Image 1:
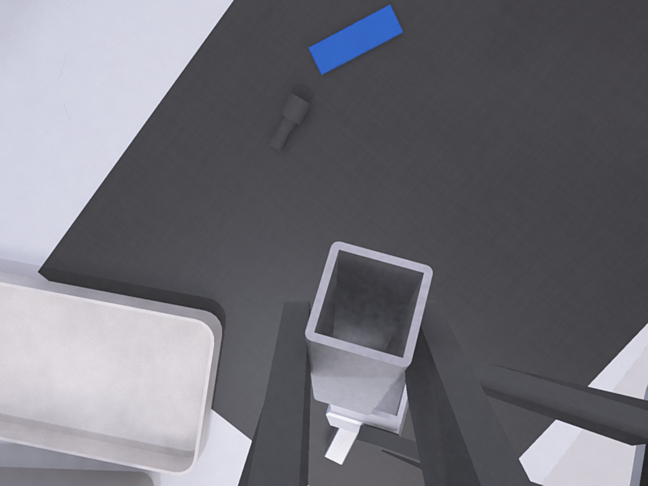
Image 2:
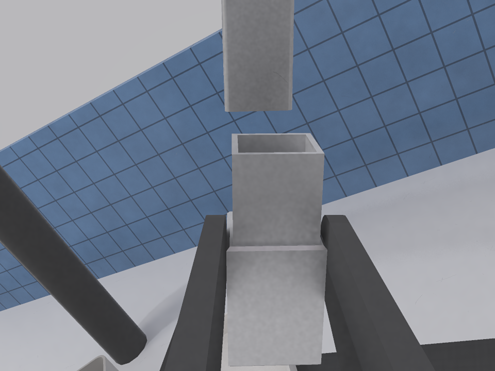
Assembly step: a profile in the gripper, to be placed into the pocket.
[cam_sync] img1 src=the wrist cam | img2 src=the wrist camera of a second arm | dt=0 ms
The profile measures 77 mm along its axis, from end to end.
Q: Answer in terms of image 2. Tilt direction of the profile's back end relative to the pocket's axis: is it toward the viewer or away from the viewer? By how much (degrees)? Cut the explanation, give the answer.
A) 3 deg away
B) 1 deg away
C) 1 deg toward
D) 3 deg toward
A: D

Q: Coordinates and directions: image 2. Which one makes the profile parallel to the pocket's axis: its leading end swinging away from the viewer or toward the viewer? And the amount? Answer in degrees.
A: toward, 3 deg

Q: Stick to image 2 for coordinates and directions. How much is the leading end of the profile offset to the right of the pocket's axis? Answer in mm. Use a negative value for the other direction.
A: -4

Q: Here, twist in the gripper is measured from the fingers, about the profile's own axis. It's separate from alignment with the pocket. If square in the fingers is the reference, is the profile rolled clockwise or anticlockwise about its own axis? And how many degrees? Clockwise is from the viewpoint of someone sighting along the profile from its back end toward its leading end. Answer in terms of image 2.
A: clockwise, 16 deg

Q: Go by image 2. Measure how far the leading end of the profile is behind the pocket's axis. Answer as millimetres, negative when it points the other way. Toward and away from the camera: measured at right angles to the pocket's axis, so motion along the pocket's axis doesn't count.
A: +5

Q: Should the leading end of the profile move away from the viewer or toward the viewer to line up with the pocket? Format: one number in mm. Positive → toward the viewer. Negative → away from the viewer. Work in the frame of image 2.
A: +5
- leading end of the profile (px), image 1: (349, 378)
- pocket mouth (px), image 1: (374, 375)
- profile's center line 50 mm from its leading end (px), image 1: (359, 340)
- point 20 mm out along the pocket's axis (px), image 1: (376, 361)
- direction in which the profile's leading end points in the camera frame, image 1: [0.00, 0.34, 0.94]
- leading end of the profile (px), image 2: (256, 103)
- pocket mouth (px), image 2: (274, 142)
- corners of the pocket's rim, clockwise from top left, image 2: (237, 134), (305, 134), (317, 152), (238, 152)
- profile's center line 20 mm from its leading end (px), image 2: (256, 13)
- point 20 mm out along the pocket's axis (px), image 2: (276, 52)
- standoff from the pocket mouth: 8 mm
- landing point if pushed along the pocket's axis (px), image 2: (256, 137)
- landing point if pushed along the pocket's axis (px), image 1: (349, 383)

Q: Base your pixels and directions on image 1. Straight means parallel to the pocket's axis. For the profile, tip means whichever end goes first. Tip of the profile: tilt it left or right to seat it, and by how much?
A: Right by 3°

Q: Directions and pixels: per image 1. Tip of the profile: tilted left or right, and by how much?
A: Left by 3°

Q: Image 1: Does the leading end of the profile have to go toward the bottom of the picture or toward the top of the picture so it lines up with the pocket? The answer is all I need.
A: up

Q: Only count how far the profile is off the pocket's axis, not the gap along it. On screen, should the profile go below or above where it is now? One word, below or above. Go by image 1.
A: above
